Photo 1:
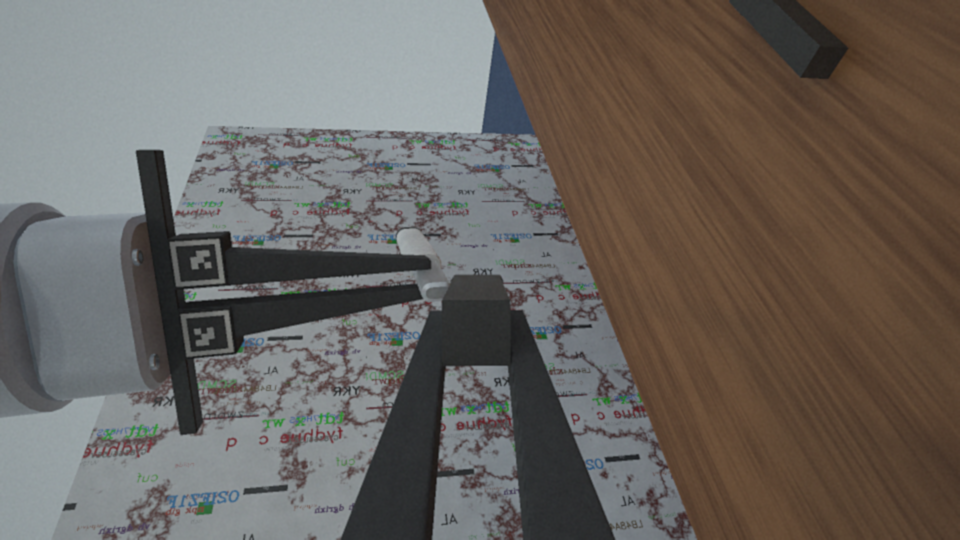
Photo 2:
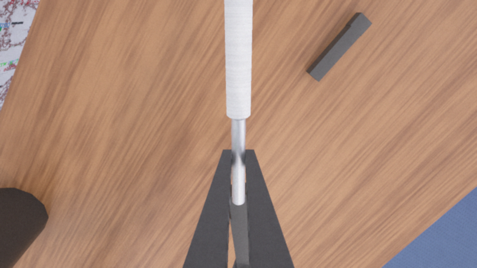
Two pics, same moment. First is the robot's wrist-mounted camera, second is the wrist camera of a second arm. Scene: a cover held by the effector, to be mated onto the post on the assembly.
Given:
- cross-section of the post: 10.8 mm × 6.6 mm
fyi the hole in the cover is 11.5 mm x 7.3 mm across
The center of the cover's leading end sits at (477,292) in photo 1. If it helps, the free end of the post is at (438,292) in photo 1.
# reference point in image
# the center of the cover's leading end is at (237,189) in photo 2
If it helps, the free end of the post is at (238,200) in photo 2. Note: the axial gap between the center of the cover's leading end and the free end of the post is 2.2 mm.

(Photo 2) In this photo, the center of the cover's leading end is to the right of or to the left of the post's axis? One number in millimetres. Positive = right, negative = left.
-0.3
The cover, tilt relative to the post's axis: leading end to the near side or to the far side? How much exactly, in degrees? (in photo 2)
11° to the far side
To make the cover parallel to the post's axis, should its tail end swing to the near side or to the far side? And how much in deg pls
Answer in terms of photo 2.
11° to the far side
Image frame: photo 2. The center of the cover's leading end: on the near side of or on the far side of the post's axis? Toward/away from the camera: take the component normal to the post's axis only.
far side
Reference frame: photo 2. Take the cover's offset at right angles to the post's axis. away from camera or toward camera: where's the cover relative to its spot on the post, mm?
away from camera, 12.8 mm
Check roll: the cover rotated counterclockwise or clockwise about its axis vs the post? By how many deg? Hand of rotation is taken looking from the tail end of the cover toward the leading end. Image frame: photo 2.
2° clockwise
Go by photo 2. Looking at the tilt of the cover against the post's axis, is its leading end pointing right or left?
left
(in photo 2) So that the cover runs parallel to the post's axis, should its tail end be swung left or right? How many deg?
7° left
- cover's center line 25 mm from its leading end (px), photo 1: (477,302)
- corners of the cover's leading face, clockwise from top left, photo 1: (452,274), (501,274), (501,309), (453,310)
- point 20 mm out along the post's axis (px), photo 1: (446,308)
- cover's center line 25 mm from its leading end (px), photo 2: (243,227)
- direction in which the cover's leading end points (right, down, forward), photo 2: [-0.13, -0.96, -0.24]
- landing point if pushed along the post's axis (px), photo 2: (237,185)
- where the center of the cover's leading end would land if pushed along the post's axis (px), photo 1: (476,290)
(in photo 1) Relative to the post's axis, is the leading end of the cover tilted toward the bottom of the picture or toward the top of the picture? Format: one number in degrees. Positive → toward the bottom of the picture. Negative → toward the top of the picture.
+7
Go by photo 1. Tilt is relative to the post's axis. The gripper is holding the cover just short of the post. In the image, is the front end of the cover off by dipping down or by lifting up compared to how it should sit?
down
